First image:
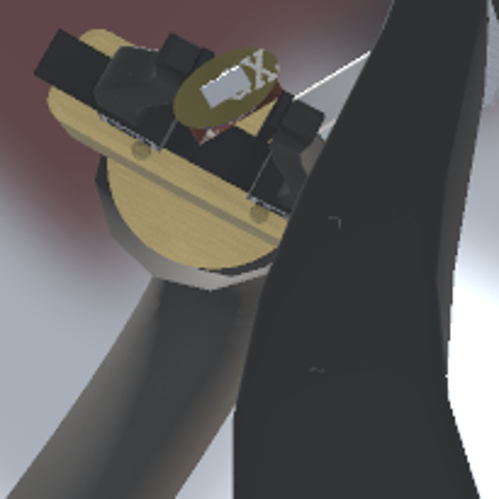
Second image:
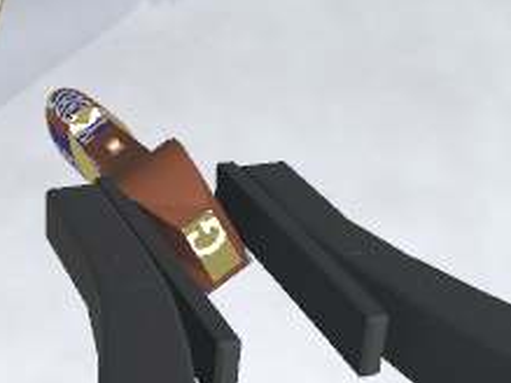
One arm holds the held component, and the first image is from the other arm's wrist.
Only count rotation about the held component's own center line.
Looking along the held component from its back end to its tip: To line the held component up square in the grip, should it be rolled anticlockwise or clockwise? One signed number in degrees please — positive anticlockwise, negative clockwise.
-31.1
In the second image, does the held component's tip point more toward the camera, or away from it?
away
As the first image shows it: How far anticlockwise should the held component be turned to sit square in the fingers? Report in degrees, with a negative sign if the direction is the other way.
31.1
